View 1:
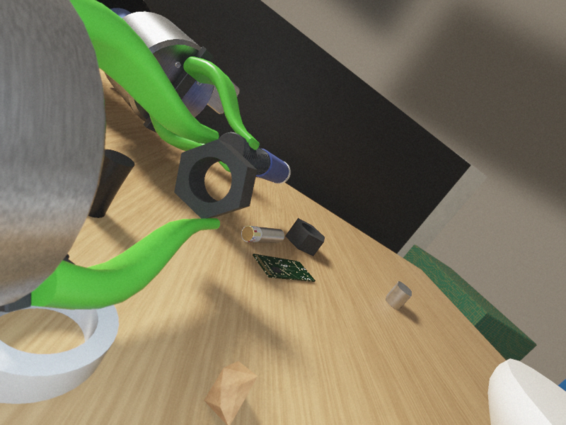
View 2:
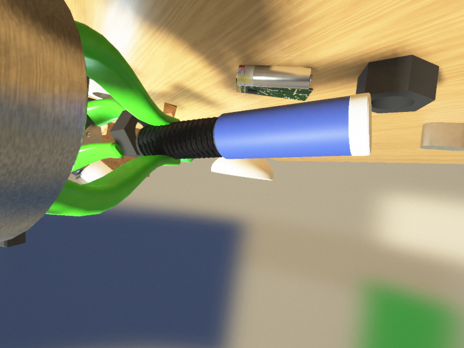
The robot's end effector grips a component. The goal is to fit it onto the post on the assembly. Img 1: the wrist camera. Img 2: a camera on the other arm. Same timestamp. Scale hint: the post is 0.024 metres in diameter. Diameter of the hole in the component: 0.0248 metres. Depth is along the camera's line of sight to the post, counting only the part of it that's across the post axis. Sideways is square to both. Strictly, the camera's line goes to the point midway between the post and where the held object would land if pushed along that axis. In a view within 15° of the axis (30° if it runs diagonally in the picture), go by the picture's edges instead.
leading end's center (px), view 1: (223, 181)

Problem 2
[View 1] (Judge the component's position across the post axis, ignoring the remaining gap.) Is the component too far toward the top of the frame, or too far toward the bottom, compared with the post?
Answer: Too far toward the bottom

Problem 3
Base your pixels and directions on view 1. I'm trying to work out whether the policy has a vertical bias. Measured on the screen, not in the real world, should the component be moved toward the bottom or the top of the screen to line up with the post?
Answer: Top

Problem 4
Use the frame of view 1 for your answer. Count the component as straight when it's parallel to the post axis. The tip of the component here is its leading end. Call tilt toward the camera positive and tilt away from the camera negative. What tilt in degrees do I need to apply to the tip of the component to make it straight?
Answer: +5°

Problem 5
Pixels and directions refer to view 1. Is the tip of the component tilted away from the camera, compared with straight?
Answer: Yes
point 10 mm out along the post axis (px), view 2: (139, 143)
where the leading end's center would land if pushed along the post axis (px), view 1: (242, 185)
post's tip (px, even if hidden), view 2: (149, 142)
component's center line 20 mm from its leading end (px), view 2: (134, 134)
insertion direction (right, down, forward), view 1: [0.24, 0.01, 0.97]

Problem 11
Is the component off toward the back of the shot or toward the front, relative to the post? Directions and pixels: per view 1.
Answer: Toward the front

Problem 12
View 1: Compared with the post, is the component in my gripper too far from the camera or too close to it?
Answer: It's too close to the camera.
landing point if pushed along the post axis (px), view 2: (175, 129)
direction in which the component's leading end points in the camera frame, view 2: [0.81, -0.01, -0.59]
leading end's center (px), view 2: (148, 132)

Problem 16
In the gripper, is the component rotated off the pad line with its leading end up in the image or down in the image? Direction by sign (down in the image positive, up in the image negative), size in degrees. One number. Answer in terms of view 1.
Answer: -3
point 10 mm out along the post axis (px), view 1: (223, 145)
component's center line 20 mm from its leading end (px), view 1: (210, 179)
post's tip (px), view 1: (229, 148)

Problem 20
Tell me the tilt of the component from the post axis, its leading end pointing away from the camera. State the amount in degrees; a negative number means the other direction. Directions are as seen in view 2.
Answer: -5

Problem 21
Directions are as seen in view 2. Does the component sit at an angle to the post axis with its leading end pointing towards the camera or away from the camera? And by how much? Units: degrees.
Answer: towards, 5°
